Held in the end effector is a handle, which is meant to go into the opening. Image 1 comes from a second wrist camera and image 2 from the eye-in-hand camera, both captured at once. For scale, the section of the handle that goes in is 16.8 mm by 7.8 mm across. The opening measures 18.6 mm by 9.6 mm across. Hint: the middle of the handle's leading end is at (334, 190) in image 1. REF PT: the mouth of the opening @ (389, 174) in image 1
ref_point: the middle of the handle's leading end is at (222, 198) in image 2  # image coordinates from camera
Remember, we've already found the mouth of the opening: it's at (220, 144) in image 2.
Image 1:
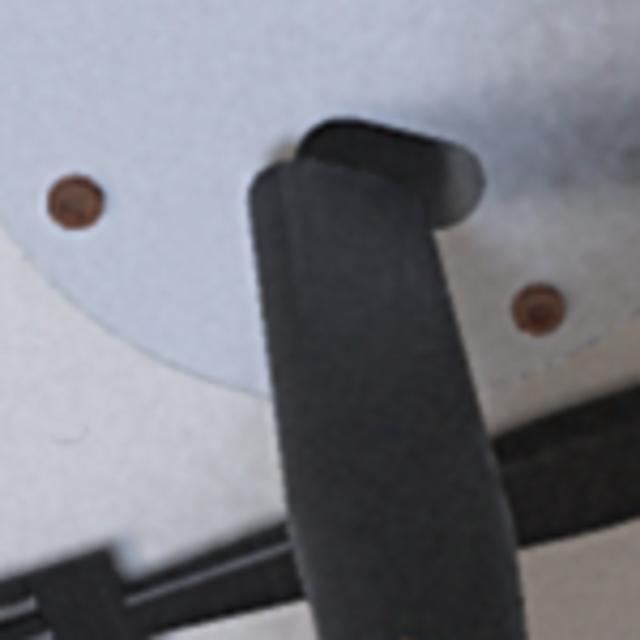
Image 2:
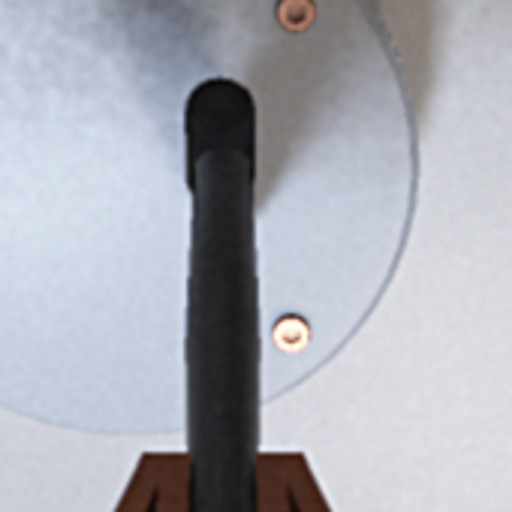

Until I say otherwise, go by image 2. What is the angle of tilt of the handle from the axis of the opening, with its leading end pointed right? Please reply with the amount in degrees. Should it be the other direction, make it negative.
0
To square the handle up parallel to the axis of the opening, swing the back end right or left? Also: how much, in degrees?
0°
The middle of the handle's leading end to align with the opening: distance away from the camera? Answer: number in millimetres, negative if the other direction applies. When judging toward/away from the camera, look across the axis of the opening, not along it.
-6
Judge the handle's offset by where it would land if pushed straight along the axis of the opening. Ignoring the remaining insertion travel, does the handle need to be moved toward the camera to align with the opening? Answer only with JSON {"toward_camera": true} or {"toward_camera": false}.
{"toward_camera": true}
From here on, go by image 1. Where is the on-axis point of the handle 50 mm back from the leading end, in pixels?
(395, 495)
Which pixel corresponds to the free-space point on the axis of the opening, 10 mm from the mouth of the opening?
(401, 223)
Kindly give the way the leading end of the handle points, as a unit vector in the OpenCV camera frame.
[-0.13, -0.50, 0.86]
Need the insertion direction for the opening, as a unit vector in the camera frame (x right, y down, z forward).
[-0.13, -0.50, 0.86]
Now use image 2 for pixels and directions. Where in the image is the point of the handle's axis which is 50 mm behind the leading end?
(222, 359)
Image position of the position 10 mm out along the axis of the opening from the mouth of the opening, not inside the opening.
(220, 167)
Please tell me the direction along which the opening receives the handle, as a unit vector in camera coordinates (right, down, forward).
[0.00, -0.34, 0.94]
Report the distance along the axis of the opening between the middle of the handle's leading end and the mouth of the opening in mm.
6 mm
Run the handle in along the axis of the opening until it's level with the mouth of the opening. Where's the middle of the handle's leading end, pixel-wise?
(222, 185)
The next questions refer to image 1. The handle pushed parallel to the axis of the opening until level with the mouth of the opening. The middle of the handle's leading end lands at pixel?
(329, 163)
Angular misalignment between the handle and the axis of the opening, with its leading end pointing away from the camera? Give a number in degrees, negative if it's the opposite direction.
0
